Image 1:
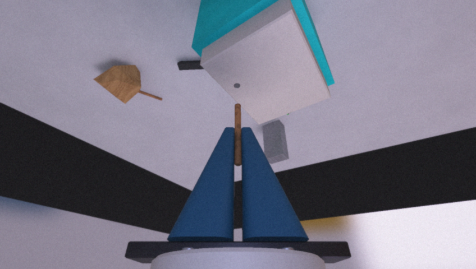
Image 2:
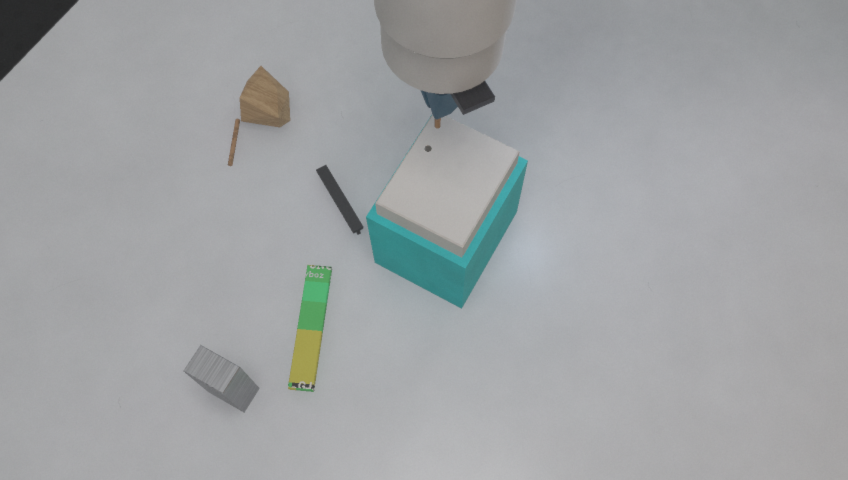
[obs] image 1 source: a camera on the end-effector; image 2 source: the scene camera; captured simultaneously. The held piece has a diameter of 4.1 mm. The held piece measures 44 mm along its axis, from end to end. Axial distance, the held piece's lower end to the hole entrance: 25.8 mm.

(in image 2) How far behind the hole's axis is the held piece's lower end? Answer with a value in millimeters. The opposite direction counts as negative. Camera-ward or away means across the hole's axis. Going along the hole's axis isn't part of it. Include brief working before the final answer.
Image 2: tip at x=437, y=126, hole at x=427, y=148
Image 1: tip at x=237, y=104, hole at x=237, y=85
Let g be the gap along the axis, d the offset away from image 2's camera, and s the offset to the right in image 2
s ≈ 6.7 mm
In image 2 it looks 14.6 mm out along the axis: 0.48 g + 0.88 d - 0.01 s = 14.6
In image 1 it looks 12.5 mm out along the axis: 0.69 g - 0.32 d - 0.65 s = 12.5
Solving: g = 25.7 mm, d = 2.7 mm
So: 2.7
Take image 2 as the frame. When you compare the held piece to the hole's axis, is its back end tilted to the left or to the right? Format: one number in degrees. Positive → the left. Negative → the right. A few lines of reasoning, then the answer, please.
Tip at x=437, y=126
10 mm back along its center line: x=437, y=118
If it were straight, that would be at x=437, y=118
The difference has a component of 0.0 px to the right
At about 1.53 px/mm, that's 0.0 / 1.53 = 0.0 mm
Its back end leans asin(0.0 / 10) = 0° that way
So: 0
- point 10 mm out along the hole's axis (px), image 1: x=236, y=95
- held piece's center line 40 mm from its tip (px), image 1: x=238, y=158
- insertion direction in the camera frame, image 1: [0.00, -0.83, 0.56]
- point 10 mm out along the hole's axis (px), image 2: x=427, y=141
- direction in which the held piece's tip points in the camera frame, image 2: [0.01, 0.38, 0.93]
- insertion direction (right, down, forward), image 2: [0.01, 0.38, 0.92]
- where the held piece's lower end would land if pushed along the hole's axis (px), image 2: x=437, y=145
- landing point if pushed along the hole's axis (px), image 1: x=237, y=78
